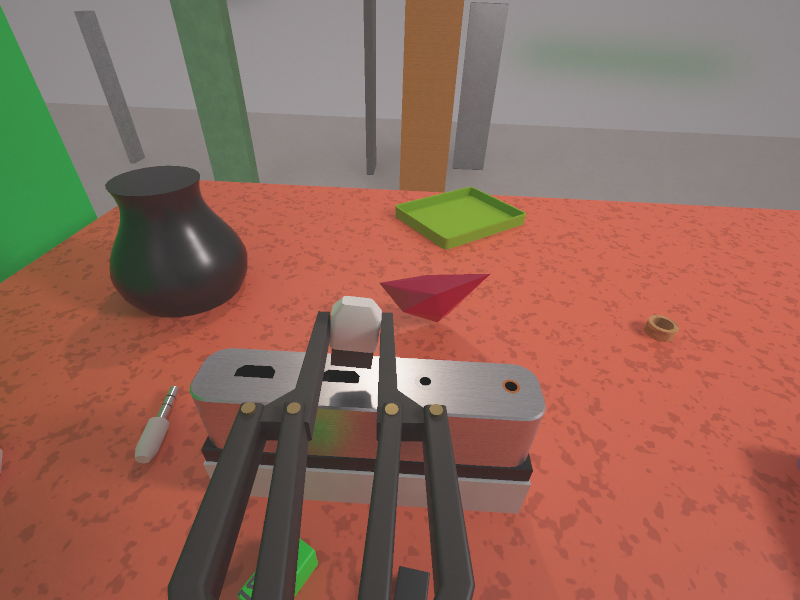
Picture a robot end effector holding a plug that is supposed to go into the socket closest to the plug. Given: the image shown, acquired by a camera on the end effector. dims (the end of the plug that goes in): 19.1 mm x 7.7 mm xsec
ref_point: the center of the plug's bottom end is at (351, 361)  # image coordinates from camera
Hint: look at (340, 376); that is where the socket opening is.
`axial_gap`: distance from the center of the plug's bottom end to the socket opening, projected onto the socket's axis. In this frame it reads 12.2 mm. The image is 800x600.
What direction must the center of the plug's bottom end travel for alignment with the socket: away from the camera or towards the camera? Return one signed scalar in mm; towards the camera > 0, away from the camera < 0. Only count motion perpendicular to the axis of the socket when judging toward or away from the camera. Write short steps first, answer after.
Tip at (351, 361), socket at (340, 376)
Gap along the axis ≈ 12.2 mm
Pushed straight in, it lands at (352, 379)
Its miss has a component of 3.9 px towards the camera
Scale that way ≈ 1.51 px/mm
Offset = 3.9 / 1.51 = 2.6 mm
Answer: -2.6
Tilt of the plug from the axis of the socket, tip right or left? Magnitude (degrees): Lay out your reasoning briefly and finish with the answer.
Tip at (351, 361)
30 mm back along its center line: (356, 313)
If it were straight, that would be at (348, 312)
The difference has a component of 7.9 px right
At about 2.32 px/mm, that's 7.9 / 2.32 = 3.4 mm
Its tail end leans asin(3.4 / 30) = 7° that way, so its tip points left
Answer: 7 deg left
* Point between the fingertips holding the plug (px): (356, 321)
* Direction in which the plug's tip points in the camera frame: [-0.15, 0.79, 0.60]
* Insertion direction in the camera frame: [-0.03, 0.80, 0.60]
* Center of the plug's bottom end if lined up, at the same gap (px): (338, 358)
